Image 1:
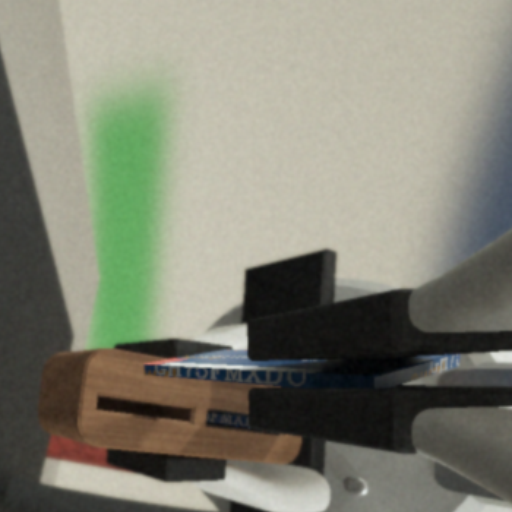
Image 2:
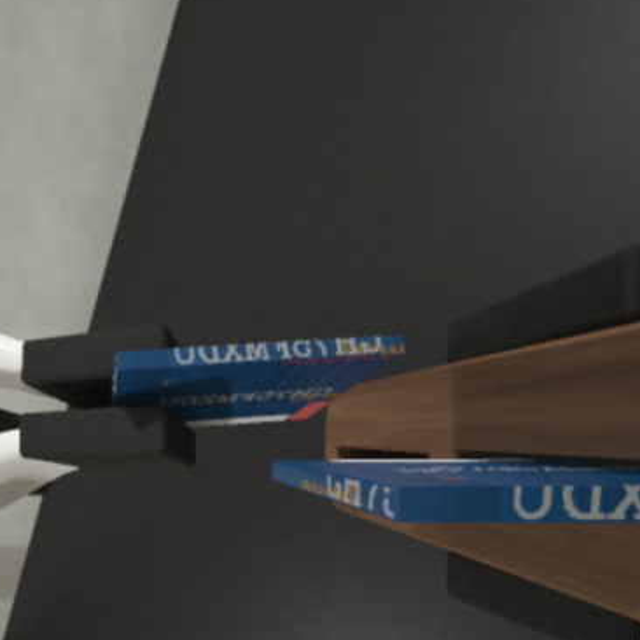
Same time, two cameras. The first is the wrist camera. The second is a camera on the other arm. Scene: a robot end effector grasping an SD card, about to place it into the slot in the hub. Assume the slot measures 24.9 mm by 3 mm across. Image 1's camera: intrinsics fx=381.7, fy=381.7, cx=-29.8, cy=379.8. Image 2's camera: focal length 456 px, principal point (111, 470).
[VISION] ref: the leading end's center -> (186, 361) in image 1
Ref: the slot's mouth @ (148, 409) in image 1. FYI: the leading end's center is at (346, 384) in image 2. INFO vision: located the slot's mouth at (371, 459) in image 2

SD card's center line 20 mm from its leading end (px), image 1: (305, 366)
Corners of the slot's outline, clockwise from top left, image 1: (99, 395), (193, 408), (192, 422), (97, 410)
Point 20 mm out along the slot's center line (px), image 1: (241, 419)
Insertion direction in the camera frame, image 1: [-0.31, -0.01, 0.95]
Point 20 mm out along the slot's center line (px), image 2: (231, 460)
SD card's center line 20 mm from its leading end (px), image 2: (201, 393)
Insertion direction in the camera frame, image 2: [1.00, -0.01, -0.05]
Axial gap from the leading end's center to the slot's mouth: 5.3 mm
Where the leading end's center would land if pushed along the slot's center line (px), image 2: (386, 383)
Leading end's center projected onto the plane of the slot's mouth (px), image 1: (165, 362)

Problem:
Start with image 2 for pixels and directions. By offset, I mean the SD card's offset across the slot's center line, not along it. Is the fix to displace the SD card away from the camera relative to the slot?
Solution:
Yes

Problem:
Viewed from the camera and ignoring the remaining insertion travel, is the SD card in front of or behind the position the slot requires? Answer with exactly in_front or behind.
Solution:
in_front

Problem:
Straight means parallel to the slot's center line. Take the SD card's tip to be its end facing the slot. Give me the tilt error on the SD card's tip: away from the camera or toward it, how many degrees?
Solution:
Away from the camera, 6°

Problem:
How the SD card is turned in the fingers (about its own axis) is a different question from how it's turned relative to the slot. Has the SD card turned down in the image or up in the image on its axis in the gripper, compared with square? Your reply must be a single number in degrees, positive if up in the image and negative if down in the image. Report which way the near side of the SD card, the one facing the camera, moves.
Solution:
7

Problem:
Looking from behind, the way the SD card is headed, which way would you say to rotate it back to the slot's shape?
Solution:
Clockwise.

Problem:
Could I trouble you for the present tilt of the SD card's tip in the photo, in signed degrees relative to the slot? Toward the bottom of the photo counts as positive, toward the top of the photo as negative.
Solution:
-3°

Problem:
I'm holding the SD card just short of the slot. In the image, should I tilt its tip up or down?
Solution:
Down

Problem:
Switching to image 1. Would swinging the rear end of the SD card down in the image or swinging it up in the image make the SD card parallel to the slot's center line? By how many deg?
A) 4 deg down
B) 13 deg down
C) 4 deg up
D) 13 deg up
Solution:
C

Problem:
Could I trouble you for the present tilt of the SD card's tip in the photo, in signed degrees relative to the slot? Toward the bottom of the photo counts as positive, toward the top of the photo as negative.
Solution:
-4°
